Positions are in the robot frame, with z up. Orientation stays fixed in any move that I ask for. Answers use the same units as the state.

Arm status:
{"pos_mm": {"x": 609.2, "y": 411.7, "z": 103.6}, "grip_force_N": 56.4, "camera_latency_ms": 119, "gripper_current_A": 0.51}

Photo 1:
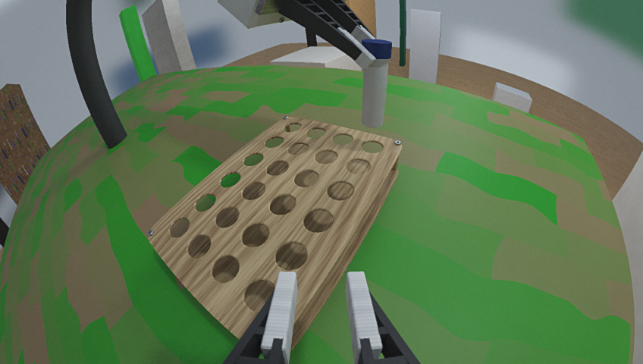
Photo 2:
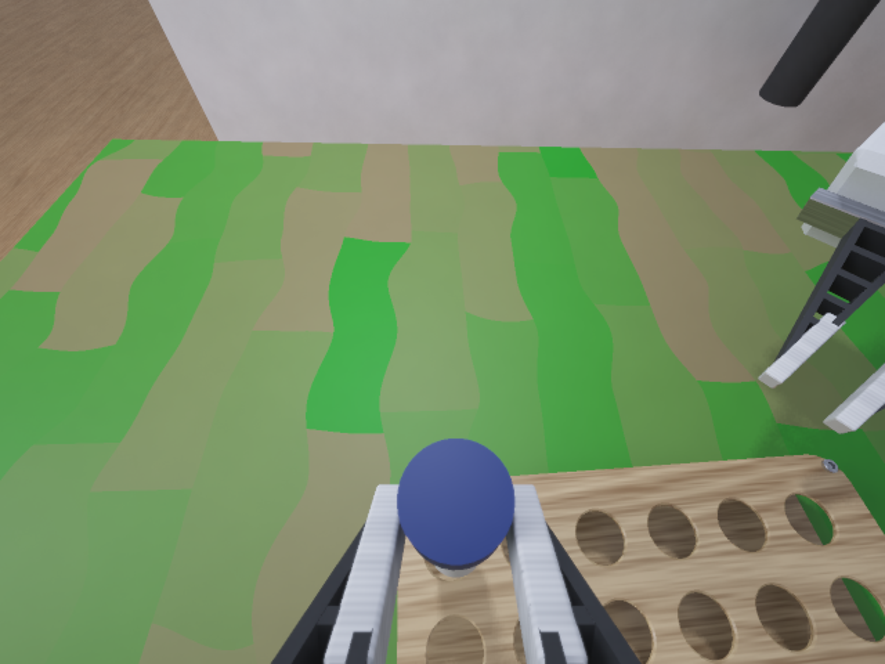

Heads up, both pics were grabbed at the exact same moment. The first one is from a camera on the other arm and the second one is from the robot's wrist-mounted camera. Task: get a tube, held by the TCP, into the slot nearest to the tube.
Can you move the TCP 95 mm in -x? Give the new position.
{"x": 514.2, "y": 411.7, "z": 103.6}
